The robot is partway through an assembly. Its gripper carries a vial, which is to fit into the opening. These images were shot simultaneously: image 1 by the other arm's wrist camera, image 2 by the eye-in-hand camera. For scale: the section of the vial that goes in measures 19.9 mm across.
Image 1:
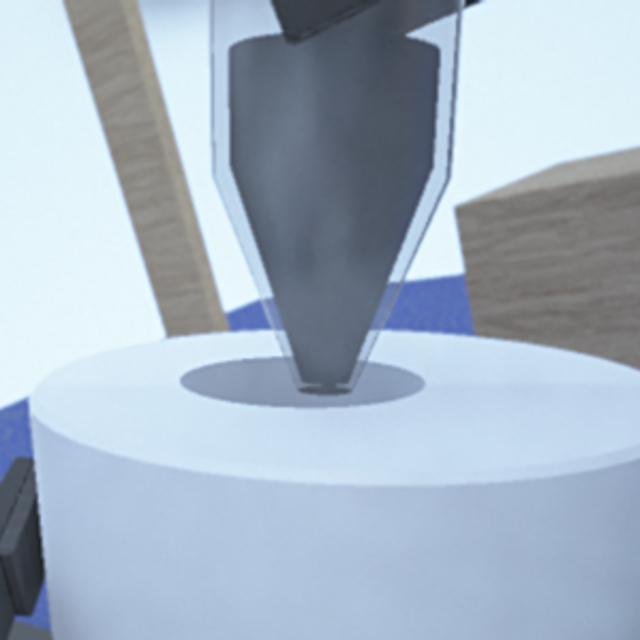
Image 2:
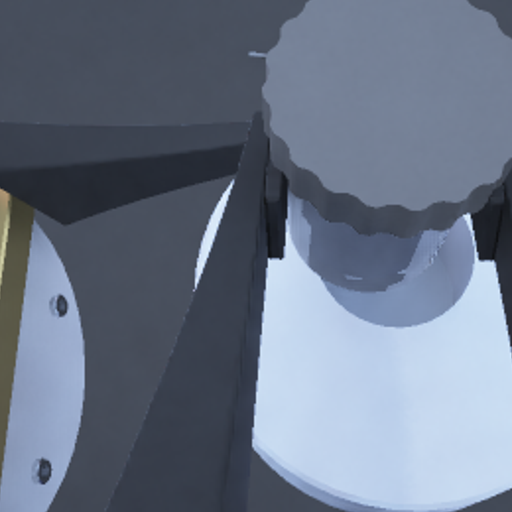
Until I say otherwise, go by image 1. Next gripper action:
Tilt the vial's rear end 2.4 deg to the near side, pivoting on its tip. Move the vial 2.1 mm left and 6.1 mm to the far side. Then guide it straight in.
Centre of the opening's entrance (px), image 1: [302, 378]
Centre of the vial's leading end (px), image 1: [324, 390]
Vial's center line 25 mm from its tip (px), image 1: [333, 82]
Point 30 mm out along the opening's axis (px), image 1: [307, 26]
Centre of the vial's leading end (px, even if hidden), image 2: [354, 263]
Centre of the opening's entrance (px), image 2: [394, 248]
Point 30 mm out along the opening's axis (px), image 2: [417, 156]
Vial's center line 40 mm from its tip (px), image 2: [387, 131]
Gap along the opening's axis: 0.3 mm
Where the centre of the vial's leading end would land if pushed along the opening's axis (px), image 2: [354, 263]
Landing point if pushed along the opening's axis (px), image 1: [324, 393]
